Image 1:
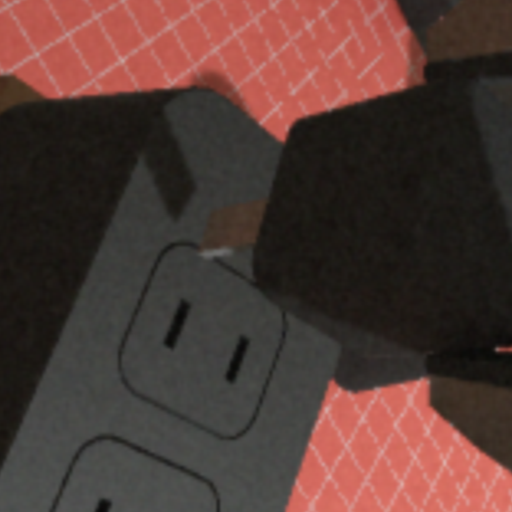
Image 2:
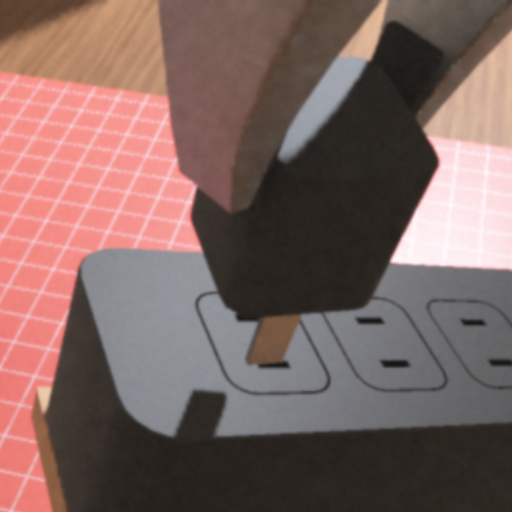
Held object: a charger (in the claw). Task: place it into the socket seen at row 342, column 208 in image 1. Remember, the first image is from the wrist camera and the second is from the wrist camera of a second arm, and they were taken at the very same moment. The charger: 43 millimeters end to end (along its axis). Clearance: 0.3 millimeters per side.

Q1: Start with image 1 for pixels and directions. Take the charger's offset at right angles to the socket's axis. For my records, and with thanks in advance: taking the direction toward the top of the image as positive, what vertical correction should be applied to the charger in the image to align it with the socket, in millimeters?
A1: -12 mm

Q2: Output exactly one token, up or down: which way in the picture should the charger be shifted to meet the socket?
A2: down

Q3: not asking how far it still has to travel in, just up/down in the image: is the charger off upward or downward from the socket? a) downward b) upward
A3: b

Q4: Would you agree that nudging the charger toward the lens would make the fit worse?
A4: Yes

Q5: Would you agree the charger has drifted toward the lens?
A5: Yes

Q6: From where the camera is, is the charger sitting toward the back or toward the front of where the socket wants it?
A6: front

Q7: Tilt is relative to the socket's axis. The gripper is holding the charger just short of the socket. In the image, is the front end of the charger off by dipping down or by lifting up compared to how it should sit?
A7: down

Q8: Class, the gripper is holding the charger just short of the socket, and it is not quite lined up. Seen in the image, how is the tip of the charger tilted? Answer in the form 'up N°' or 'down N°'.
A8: down 9°

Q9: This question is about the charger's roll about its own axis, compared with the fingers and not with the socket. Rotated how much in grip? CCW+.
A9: -29°

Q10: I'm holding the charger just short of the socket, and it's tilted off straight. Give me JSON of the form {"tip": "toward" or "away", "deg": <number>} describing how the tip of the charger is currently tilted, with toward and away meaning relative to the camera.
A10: {"tip": "away", "deg": 2}

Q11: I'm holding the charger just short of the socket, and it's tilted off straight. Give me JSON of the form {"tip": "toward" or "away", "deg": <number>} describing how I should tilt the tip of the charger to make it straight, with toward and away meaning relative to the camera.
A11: {"tip": "toward", "deg": 2}

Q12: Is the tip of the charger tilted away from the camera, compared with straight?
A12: Yes
